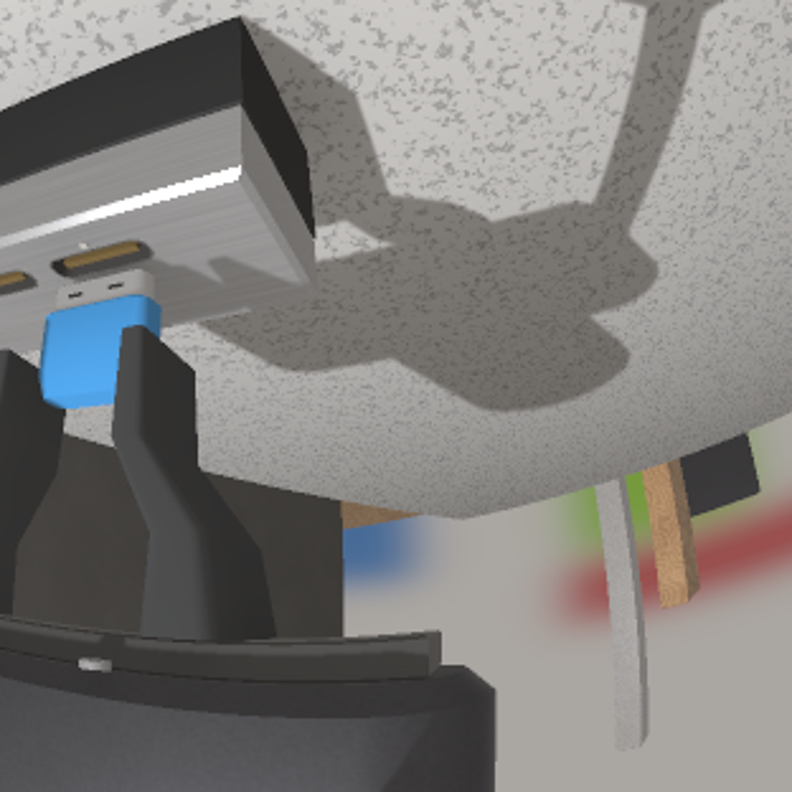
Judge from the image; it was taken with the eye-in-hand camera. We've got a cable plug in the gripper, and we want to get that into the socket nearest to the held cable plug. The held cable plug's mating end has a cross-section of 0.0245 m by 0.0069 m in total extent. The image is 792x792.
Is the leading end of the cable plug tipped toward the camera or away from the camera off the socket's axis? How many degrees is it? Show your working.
Leading end at (105, 284)
20 mm back along its center line: (96, 366)
If it were straight, that would be at (94, 365)
The difference has a component of 1.1 px away from the camera
At about 1.82 px/mm, that's 1.1 / 1.82 = 0.6 mm
Its tail end leans asin(0.6 / 20) = 2° that way, so its leading end points toward the camera
Final answer: 2 deg toward
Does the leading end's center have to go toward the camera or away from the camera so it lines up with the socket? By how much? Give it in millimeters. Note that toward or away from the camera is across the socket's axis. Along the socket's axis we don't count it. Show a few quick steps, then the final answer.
Leading end at (105, 284), socket at (100, 260)
Gap along the axis ≈ 4.1 mm
Pushed straight in, it lands at (107, 269)
Its miss has a component of 8.3 px away from the camera
Scale that way ≈ 2.34 px/mm
Offset = 8.3 / 2.34 = 3.5 mm
Final answer: 3.5 mm toward
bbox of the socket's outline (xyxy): [52, 241, 151, 277]
